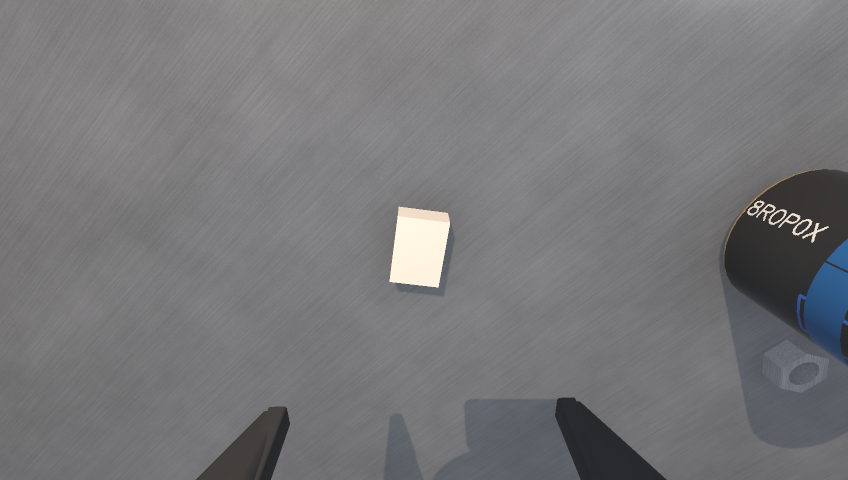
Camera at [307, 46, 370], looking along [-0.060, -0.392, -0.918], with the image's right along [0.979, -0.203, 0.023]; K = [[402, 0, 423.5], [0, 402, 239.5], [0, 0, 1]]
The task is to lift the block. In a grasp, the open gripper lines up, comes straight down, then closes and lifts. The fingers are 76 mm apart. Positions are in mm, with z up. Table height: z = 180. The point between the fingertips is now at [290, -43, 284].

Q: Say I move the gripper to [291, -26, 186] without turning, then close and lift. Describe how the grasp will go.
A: It's held firmly, and lifts cleanly.

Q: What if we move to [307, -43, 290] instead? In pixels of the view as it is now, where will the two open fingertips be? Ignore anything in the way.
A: [343, 420] and [623, 411]

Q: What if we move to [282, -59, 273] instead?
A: [290, 427] and [522, 420]
